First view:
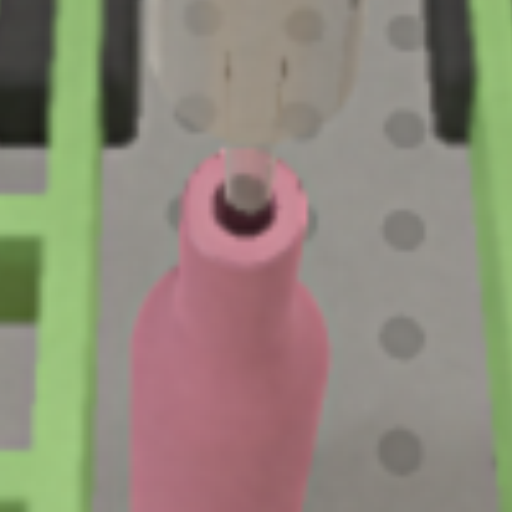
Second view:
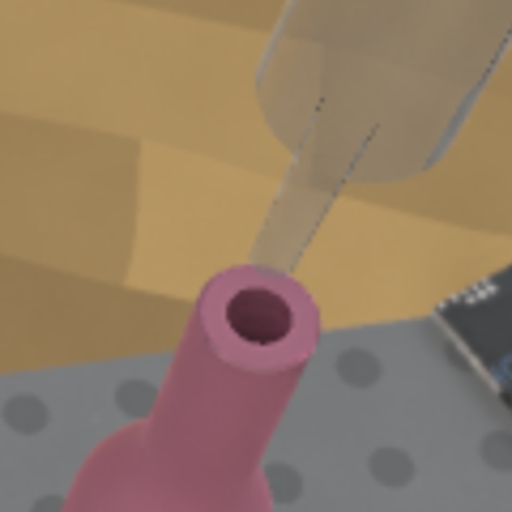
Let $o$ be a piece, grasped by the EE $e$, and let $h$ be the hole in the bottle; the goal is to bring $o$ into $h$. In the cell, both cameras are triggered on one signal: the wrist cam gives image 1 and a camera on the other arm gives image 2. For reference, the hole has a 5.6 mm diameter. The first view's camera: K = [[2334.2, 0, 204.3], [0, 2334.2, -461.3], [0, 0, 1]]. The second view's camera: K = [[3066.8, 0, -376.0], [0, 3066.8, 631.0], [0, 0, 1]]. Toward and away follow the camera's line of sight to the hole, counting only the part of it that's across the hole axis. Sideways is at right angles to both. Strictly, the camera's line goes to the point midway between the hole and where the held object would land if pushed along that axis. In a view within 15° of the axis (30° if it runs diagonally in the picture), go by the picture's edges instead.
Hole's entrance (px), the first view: (244, 205)
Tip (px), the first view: (248, 190)
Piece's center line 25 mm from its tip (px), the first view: (256, 38)
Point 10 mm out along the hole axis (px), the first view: (249, 156)
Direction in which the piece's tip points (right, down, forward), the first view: [-0.01, 0.65, 0.76]
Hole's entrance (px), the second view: (259, 315)
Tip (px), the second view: (272, 260)
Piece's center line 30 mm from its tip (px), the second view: (383, 47)
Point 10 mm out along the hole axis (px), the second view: (288, 249)
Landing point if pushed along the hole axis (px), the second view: (253, 302)
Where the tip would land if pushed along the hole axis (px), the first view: (245, 221)
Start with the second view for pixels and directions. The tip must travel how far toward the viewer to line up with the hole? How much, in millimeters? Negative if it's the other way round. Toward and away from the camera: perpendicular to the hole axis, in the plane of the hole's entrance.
1.0
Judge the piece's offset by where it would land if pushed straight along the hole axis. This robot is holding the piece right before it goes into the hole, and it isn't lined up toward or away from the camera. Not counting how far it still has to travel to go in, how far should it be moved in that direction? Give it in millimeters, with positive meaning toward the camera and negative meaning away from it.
+1.0 mm
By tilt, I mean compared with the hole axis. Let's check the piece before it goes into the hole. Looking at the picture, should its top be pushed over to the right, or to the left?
Left
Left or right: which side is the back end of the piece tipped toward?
Right
